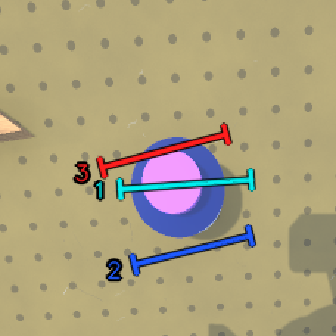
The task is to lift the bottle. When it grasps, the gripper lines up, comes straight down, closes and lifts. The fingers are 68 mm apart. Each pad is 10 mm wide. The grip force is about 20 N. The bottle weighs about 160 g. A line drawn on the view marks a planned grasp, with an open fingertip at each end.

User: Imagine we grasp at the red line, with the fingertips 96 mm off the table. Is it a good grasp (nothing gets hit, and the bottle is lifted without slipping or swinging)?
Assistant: No
